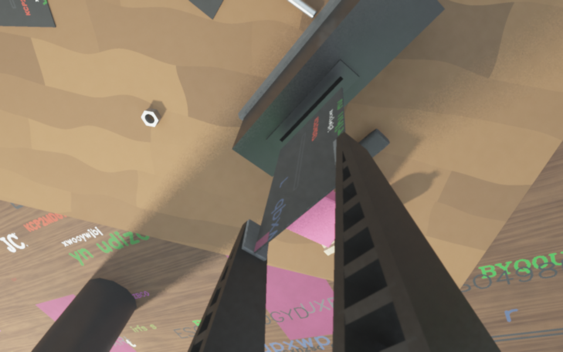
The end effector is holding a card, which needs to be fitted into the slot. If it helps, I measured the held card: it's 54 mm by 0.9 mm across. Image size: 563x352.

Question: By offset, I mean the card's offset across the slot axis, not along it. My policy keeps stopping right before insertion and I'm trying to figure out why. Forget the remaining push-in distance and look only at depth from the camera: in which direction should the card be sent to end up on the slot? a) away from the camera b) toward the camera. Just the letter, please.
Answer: b

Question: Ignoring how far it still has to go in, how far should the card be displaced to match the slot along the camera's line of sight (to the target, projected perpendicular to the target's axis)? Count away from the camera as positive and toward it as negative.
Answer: -1.7 mm

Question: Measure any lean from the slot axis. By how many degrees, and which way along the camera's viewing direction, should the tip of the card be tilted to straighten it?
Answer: 1.9° toward the camera

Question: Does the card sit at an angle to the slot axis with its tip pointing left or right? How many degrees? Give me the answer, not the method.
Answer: right, 2.3°
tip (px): (309, 121)
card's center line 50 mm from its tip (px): (303, 167)
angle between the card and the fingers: 4.5°
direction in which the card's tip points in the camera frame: [0.13, -0.57, 0.81]
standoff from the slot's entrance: 9.1 mm
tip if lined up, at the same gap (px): (308, 118)
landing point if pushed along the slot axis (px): (309, 114)
